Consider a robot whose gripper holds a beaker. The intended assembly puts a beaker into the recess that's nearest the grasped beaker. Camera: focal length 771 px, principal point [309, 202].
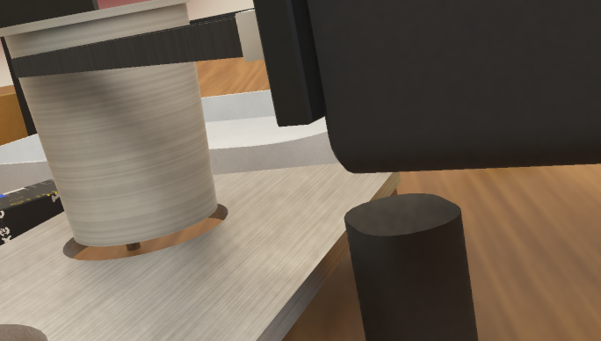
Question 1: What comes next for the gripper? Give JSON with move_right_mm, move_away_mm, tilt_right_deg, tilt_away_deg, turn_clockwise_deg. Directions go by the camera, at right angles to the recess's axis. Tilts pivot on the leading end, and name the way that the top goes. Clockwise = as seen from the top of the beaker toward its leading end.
{"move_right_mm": -0.7, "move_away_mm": -1.6, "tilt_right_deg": 0, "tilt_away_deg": 0, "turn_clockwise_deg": 0}
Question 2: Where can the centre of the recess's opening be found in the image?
[146, 228]
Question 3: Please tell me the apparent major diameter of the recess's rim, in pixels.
170 px
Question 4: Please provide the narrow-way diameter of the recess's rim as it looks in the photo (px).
43 px
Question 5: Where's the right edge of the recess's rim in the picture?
[227, 208]
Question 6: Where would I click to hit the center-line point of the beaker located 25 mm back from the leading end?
[125, 134]
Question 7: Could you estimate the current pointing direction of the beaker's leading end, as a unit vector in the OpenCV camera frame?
[0.17, 0.95, 0.27]
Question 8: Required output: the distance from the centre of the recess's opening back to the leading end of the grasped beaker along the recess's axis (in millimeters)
2 mm
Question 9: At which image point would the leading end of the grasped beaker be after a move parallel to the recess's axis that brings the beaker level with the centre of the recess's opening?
[148, 226]
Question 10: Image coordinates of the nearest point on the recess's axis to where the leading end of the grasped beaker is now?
[144, 221]
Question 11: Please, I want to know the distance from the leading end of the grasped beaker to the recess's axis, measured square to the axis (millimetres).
2 mm
